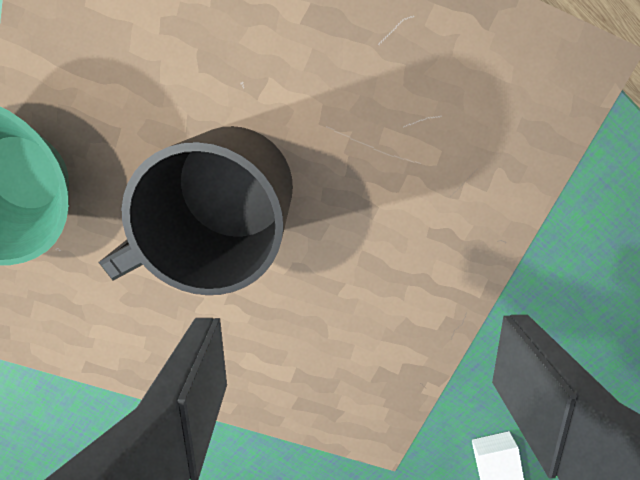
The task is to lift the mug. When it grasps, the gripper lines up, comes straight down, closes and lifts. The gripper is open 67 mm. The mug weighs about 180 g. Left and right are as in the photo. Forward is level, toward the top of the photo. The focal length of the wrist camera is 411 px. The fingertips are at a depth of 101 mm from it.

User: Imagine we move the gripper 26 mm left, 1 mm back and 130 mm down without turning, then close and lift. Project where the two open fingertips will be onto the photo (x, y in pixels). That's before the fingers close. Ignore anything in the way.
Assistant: [227, 209] and [351, 208]

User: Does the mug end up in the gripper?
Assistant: Yes
